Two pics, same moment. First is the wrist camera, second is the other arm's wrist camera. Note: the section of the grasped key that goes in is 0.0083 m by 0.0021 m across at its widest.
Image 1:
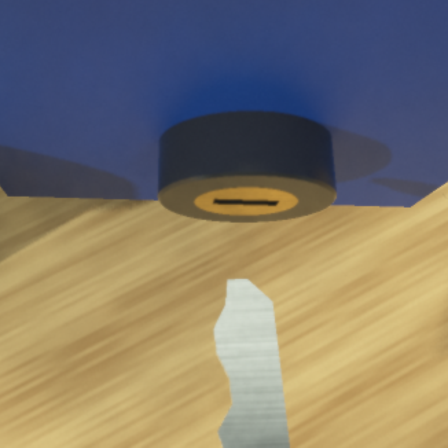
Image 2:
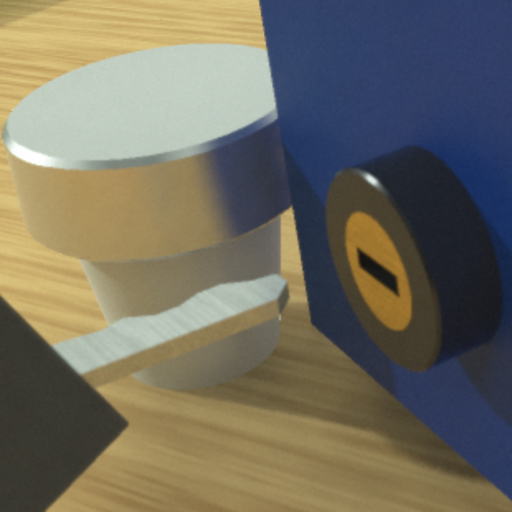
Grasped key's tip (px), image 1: (236, 280)
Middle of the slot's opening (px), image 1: (245, 202)
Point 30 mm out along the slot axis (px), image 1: (253, 442)
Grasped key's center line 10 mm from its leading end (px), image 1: (244, 363)
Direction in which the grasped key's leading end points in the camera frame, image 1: [-0.04, -0.89, 0.45]
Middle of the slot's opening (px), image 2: (377, 271)
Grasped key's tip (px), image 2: (282, 285)
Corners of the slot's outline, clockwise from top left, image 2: (356, 245), (397, 276), (400, 297), (359, 266)
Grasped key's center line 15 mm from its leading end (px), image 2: (161, 331)
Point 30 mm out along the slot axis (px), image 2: (134, 371)
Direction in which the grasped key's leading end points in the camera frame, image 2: [0.82, -0.26, 0.50]
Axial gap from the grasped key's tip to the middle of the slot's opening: 11.1 mm
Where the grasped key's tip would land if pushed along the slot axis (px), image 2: (368, 251)
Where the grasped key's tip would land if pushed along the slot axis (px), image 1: (234, 198)
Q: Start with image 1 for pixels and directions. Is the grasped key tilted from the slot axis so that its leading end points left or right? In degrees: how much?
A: 4° left
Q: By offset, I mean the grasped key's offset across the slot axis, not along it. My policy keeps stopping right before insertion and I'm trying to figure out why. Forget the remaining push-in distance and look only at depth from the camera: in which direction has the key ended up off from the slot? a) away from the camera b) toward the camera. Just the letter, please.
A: b
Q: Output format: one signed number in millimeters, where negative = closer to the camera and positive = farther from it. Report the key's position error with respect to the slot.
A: -2.1
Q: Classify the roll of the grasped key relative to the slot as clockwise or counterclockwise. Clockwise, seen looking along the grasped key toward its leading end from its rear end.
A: Counterclockwise
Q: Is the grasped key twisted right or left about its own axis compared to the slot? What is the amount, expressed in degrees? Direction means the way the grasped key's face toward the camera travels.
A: 3° left
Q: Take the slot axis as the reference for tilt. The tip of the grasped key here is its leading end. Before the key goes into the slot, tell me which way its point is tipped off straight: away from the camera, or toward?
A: Away
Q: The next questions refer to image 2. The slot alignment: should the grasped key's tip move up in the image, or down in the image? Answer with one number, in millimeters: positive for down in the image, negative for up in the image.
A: 2.5
